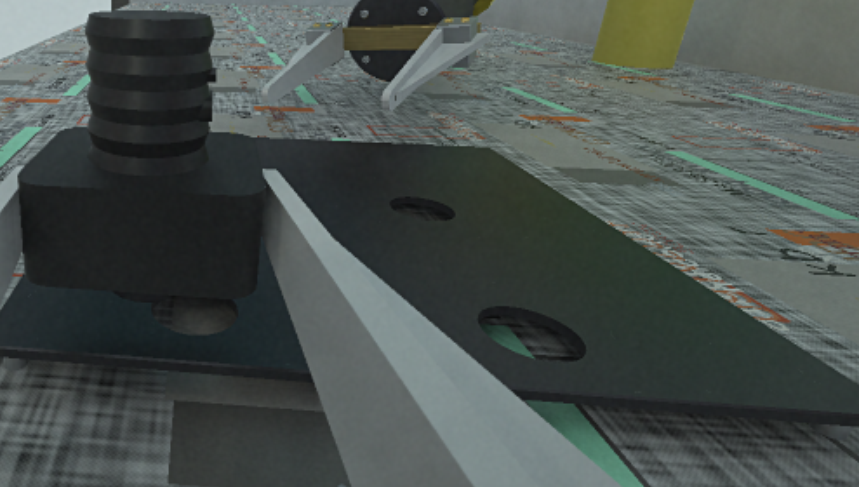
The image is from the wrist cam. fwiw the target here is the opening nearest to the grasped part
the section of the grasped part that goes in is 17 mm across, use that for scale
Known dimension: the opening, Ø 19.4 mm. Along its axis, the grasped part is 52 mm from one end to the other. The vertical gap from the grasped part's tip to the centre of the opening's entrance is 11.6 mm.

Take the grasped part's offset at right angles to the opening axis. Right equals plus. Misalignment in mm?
-10 mm
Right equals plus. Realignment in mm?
10 mm
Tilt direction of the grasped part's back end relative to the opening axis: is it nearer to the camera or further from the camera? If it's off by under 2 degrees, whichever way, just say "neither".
neither
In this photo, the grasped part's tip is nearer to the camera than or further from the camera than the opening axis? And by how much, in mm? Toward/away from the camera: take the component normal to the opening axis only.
8 mm nearer
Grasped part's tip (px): [146, 280]
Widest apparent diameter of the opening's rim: 87 px
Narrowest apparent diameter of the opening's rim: 49 px
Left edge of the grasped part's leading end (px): [107, 278]
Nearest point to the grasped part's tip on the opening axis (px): [196, 262]
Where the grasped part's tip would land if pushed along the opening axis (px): [146, 328]
